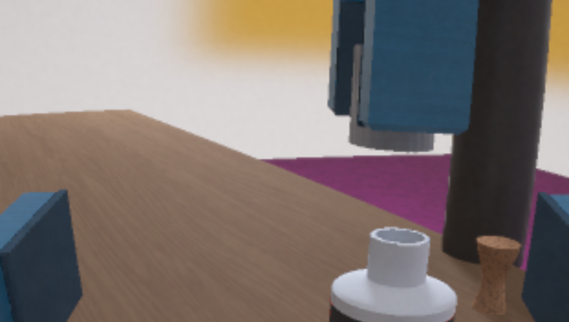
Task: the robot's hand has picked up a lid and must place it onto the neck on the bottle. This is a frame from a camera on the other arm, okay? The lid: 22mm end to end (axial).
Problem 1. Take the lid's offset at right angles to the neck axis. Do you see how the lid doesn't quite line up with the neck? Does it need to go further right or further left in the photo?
It needs to go further right.
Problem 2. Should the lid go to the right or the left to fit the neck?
It should go to the right.
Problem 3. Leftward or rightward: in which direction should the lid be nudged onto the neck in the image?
Rightward
